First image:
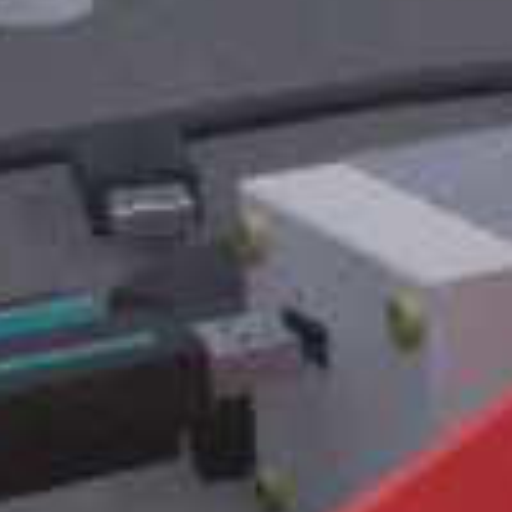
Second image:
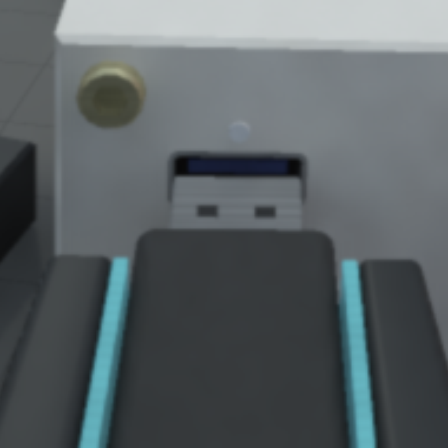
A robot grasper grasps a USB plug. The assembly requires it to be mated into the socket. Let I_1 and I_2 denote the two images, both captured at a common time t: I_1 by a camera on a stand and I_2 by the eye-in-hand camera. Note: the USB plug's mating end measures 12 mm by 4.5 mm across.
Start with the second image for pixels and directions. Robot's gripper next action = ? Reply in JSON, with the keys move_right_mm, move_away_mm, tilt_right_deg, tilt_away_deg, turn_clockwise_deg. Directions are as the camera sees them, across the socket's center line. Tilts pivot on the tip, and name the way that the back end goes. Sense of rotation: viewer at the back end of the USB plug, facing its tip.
{"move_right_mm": 0.0, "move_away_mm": 0.0, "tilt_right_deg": 0, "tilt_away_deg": 0, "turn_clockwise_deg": 0}

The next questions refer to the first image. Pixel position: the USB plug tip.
[281, 342]

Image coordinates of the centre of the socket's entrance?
[306, 337]

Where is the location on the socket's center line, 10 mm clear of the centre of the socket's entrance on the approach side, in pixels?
[225, 354]

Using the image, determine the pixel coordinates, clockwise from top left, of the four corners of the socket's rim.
[282, 304], [327, 329], [330, 372], [285, 345]

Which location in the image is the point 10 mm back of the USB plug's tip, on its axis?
[200, 359]

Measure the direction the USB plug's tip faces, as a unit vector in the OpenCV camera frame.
[0.84, -0.14, 0.52]

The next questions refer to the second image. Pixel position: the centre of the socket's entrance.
[237, 179]

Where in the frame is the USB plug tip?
[236, 196]

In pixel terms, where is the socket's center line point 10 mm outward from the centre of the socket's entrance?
[235, 242]

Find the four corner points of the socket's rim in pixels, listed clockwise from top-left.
[173, 155], [302, 157], [300, 202], [172, 201]

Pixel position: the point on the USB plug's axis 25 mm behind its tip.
[230, 384]

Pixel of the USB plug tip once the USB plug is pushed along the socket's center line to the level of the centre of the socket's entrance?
[237, 179]

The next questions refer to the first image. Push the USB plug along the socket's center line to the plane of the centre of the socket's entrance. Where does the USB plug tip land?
[305, 337]
